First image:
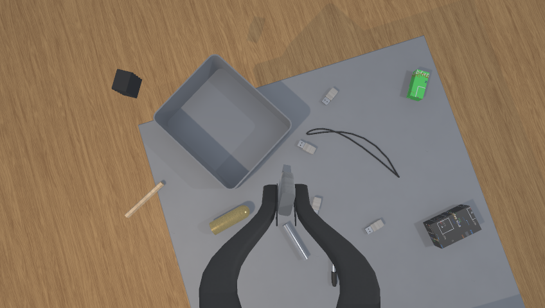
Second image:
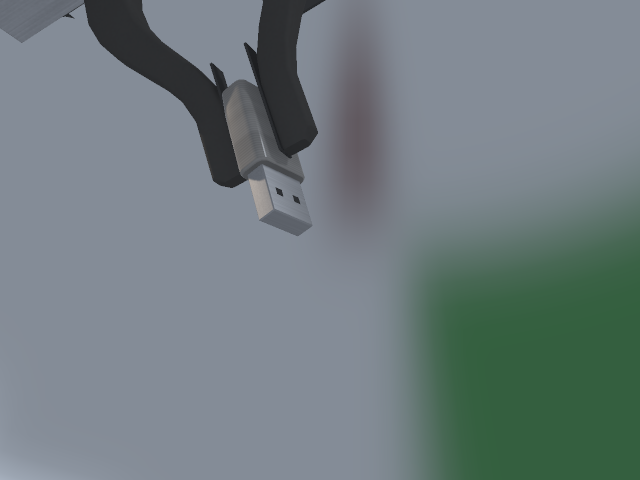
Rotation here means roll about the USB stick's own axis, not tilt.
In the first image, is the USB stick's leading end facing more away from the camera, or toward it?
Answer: away
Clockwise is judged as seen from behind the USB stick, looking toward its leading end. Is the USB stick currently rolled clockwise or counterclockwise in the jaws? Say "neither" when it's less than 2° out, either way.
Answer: clockwise
